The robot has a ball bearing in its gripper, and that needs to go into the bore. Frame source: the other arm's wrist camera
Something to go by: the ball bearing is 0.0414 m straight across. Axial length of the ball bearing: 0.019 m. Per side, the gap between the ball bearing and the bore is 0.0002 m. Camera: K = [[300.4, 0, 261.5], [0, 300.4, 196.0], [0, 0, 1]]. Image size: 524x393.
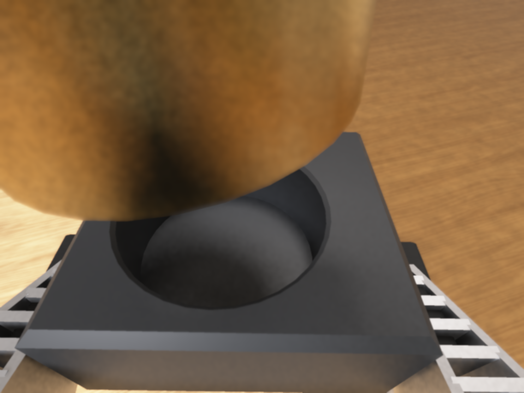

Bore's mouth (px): (223, 204)
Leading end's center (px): (181, 85)
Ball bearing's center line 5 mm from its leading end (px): (168, 41)
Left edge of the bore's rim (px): (115, 219)
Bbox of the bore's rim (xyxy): [114, 143, 326, 303]
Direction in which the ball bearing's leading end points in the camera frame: [0.09, 0.68, 0.72]
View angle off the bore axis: 42°
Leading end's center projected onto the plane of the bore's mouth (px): (206, 230)
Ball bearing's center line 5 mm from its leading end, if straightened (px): (173, 40)
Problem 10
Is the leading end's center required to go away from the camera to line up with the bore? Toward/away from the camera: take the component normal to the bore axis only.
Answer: Yes
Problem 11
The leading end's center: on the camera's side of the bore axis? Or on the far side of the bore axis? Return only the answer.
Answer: Camera's side
